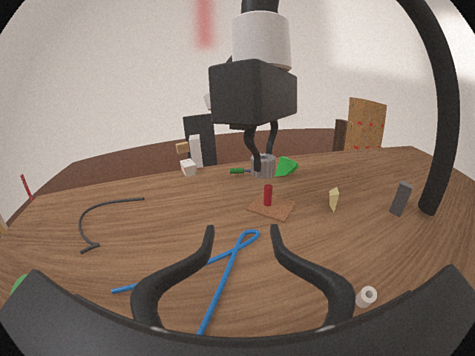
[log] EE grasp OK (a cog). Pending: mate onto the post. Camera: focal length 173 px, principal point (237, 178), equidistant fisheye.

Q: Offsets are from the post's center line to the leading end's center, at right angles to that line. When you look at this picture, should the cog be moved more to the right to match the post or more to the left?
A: right
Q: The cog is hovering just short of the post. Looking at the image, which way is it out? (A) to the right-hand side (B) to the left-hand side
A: B
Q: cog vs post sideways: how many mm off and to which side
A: 8.0 mm, left
